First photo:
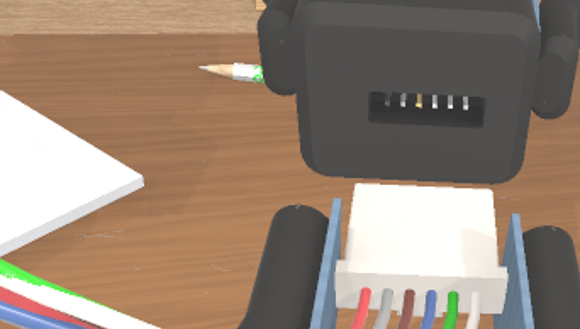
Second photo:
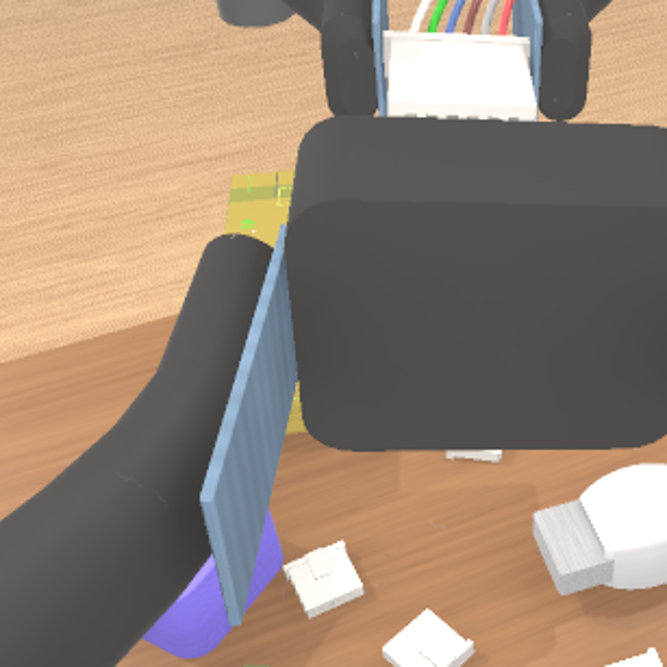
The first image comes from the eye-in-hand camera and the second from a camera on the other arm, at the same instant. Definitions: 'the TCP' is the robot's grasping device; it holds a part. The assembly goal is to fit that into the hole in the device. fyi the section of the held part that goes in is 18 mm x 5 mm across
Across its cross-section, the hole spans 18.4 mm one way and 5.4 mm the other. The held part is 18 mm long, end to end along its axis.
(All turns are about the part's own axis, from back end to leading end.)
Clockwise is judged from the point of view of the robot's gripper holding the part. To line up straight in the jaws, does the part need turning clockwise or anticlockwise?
Clockwise
